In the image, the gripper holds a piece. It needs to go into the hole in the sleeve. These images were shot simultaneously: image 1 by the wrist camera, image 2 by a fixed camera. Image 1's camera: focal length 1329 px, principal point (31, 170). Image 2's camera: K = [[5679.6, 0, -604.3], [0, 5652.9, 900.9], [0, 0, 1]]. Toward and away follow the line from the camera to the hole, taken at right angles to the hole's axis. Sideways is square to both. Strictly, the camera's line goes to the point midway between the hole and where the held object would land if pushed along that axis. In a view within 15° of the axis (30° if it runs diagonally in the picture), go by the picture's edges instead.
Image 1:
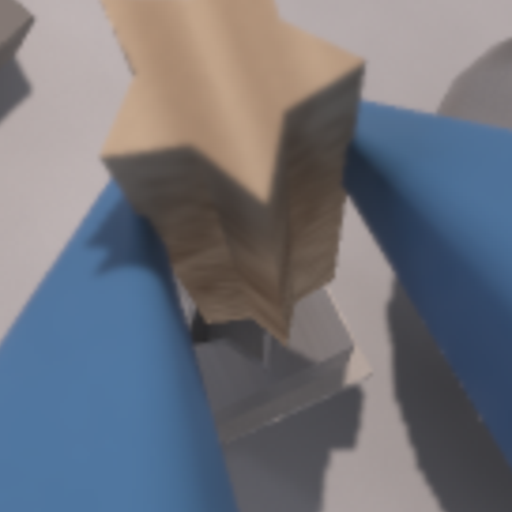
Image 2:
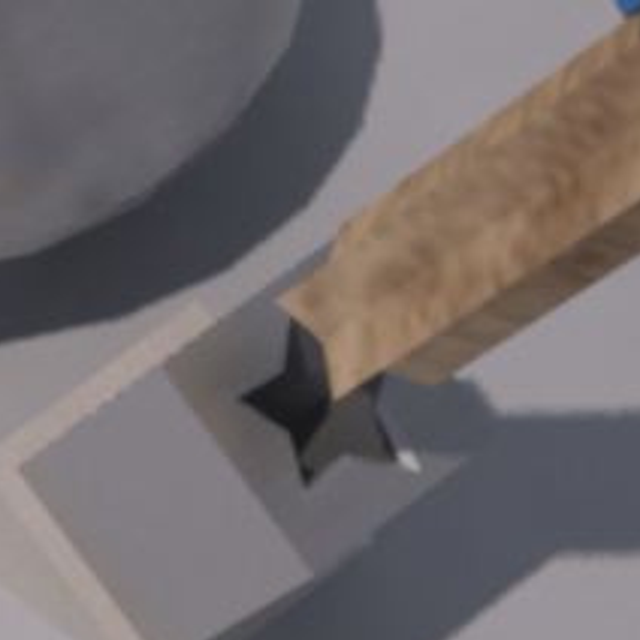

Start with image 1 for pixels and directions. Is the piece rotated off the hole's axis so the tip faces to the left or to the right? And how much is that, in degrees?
0 degrees

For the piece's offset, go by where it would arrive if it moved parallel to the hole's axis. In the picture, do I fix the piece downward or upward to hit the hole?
Fix it downward in the picture.

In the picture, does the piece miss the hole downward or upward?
It misses upward in the picture.

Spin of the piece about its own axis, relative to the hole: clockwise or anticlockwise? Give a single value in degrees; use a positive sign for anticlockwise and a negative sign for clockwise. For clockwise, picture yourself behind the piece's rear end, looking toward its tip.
-7

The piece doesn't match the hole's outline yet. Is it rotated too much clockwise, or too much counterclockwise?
It's rotated too much clockwise.
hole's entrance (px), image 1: (232, 300)
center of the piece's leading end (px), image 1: (262, 281)
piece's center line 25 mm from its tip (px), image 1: (256, 252)
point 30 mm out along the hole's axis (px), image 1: (219, 270)
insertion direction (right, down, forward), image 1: [0.20, 0.22, 0.96]
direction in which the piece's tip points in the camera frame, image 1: [0.20, 0.22, 0.96]
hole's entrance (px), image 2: (330, 400)
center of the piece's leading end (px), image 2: (363, 318)
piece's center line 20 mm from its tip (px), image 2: (464, 250)
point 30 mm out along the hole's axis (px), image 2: (479, 302)
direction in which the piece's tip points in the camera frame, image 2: [-0.31, 0.22, 0.92]
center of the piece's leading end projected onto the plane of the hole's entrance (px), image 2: (308, 356)
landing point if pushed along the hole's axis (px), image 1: (265, 292)
